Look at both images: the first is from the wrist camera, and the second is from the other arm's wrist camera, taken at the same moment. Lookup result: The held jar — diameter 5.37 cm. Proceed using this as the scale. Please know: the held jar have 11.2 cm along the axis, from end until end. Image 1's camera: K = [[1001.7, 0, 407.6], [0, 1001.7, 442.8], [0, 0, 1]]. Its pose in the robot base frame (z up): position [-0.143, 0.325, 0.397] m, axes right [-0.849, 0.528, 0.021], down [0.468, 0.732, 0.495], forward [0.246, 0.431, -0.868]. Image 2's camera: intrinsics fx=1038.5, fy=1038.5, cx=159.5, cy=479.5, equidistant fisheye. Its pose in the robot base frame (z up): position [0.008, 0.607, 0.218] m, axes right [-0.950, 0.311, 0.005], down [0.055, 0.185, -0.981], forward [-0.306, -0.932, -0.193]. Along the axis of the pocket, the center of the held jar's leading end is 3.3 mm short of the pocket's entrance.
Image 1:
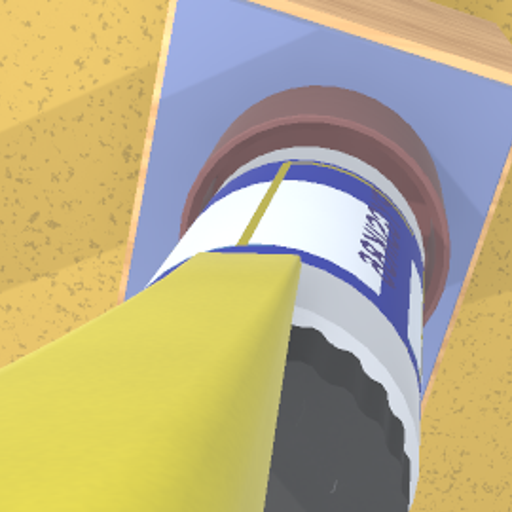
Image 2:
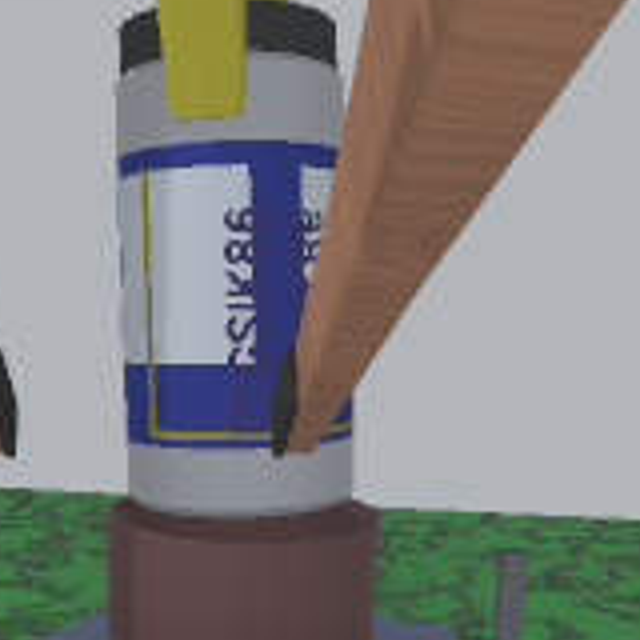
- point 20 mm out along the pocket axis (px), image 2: (245, 427)

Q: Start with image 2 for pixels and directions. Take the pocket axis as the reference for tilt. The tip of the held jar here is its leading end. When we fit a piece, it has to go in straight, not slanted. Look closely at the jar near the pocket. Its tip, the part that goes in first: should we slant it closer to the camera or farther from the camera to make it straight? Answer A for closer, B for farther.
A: B
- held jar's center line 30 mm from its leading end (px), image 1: (297, 303)
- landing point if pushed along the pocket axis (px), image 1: (313, 254)
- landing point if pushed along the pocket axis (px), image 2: (241, 509)
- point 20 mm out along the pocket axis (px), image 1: (310, 283)
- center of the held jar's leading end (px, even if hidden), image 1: (312, 259)
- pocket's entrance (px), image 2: (243, 510)
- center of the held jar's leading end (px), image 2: (241, 496)
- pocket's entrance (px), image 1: (315, 254)
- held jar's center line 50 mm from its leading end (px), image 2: (236, 285)

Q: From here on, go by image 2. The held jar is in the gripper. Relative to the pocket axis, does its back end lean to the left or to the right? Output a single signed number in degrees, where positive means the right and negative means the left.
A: -2

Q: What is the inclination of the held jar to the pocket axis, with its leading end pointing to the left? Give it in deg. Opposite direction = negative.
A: -2

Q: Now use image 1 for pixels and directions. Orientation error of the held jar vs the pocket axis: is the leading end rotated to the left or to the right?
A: right
